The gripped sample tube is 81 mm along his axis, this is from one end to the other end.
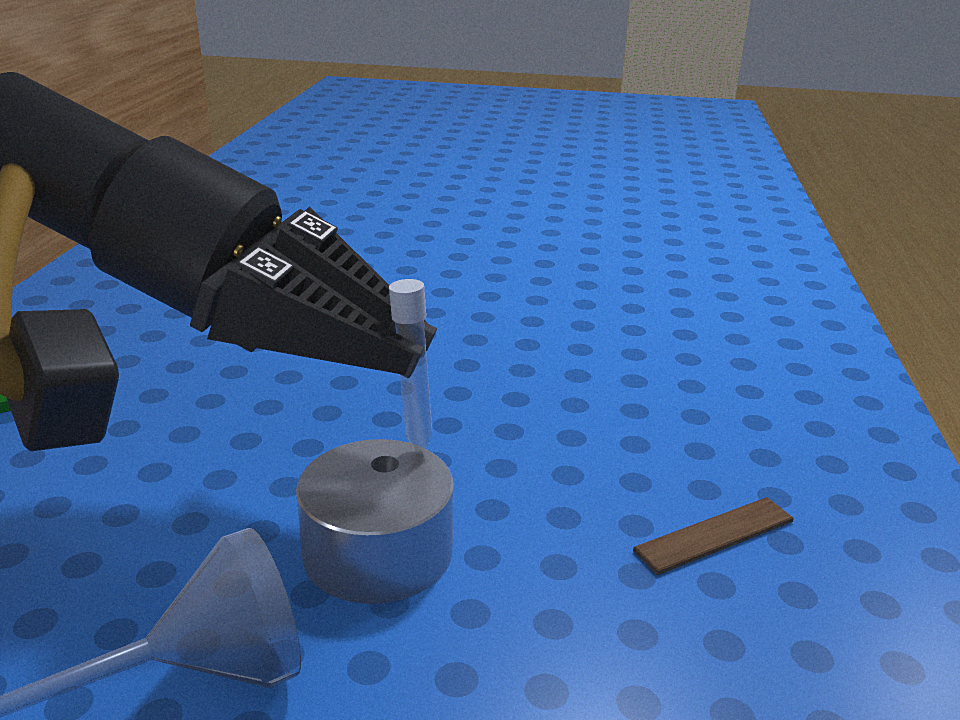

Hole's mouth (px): (385, 463)
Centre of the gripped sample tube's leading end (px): (420, 452)
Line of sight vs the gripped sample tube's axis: 56.2°
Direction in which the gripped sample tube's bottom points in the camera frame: [0.04, 0.89, 0.46]
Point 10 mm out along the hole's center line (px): (384, 445)
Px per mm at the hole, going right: 2.3
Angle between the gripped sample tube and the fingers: 64.0°
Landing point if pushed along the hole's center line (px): (420, 453)
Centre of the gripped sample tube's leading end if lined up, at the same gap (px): (385, 463)
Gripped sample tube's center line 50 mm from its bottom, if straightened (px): (419, 354)
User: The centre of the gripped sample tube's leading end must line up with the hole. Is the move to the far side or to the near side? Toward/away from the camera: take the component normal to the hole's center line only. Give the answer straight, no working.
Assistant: Near side
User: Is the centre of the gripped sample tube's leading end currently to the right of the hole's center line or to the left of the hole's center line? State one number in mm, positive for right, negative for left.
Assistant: 15.7
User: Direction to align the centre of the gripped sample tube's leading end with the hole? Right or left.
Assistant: Left
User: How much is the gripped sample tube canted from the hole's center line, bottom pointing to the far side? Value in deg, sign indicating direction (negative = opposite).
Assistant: -1.3
